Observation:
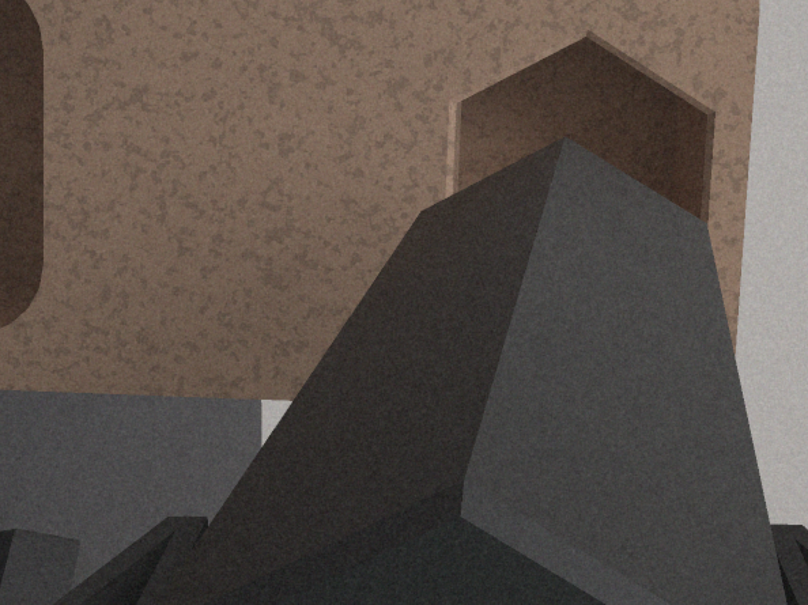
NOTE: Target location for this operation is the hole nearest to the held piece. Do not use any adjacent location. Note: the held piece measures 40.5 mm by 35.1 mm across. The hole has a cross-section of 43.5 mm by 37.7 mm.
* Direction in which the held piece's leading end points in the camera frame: [0.08, -0.18, 0.98]
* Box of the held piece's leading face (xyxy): [430, 154, 695, 427]
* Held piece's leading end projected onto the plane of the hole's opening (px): (550, 237)
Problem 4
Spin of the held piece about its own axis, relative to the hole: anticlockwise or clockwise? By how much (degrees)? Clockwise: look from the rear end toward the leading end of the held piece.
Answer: 1 deg anticlockwise
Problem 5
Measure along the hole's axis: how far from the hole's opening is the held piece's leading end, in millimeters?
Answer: Unclear from nearly end-on: about 19 to 39 mm. A look from the side would settle it.
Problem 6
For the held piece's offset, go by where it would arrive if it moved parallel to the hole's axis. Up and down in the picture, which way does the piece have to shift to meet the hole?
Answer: Up
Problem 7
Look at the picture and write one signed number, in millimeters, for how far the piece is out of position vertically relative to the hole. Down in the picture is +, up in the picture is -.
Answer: +8.5 mm
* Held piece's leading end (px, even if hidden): (561, 293)
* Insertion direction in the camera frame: [-0.02, -0.13, 0.99]
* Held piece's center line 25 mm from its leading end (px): (547, 367)
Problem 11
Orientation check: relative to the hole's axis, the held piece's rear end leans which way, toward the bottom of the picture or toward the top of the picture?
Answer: Down
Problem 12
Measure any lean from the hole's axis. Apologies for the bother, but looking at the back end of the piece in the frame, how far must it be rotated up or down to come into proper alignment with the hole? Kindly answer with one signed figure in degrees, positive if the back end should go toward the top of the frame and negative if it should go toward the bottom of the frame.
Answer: +3°
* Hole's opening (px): (578, 181)
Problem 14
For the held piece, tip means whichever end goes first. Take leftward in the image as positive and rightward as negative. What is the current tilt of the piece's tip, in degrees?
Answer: -6°
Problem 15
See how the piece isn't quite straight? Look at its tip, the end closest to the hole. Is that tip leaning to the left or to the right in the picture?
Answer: Right
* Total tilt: 7 deg
